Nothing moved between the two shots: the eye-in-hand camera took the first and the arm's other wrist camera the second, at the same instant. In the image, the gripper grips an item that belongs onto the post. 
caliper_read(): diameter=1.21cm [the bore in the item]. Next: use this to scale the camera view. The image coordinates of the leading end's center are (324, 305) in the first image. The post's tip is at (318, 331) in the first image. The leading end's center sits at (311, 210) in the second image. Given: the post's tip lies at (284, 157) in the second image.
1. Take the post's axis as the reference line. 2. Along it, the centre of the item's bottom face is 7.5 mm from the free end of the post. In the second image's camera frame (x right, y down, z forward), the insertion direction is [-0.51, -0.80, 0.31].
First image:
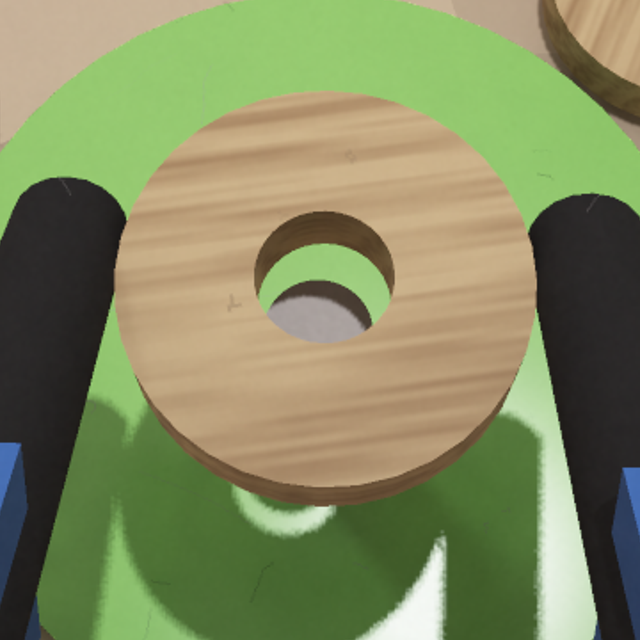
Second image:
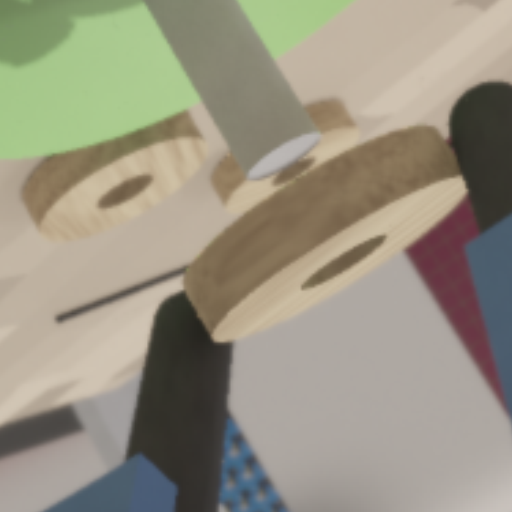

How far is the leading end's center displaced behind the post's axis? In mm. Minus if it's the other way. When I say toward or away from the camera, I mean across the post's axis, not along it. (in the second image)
0.1
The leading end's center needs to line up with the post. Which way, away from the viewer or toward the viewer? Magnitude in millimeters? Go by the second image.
0.1 mm toward
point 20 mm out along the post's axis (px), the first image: (319, 252)
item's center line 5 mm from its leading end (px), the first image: (324, 286)
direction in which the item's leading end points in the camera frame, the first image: [0.04, 0.45, 0.89]
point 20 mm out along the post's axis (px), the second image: (369, 295)
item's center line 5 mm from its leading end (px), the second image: (333, 245)
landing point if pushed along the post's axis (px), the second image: (280, 159)
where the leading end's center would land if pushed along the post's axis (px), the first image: (323, 332)
